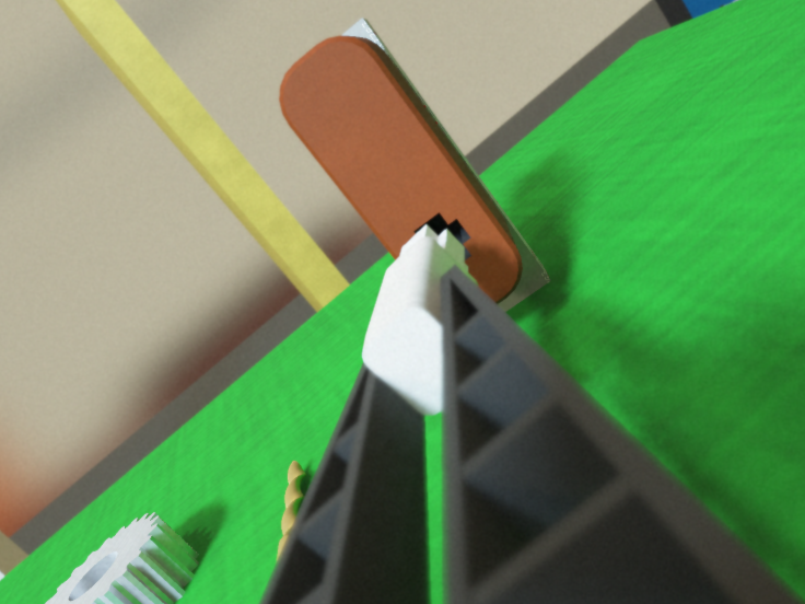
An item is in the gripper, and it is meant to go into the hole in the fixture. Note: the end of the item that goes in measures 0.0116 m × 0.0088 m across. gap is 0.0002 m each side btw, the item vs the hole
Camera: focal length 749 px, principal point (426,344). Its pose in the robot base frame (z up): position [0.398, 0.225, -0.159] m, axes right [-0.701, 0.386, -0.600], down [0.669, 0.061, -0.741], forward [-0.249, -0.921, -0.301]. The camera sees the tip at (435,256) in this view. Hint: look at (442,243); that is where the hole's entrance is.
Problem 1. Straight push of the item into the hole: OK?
Not yet. Swing the item's back end 3° right, pivoting on its tip. Roll it 8° clockwise, as seen from its back end. Shift the item 1.8 mm right and 1.3 mm toward the bottom of the picture. Then push it straight in.

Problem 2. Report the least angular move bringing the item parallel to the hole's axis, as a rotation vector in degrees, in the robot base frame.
[0, 0, 3]

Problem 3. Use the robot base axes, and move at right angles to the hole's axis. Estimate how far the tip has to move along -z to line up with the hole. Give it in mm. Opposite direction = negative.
+2.1

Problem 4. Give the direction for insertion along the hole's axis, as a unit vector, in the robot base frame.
[-0.48, -0.88, 0.00]

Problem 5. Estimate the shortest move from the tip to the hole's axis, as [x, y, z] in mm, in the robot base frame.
[-0.5, 0.3, -2.1]
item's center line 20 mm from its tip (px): (431,290)
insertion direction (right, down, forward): [0.00, -0.38, 0.93]
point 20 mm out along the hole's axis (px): (444,269)
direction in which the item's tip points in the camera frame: [0.05, -0.40, 0.92]
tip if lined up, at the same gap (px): (444,263)
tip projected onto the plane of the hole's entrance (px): (434,237)
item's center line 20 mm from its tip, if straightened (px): (436,287)
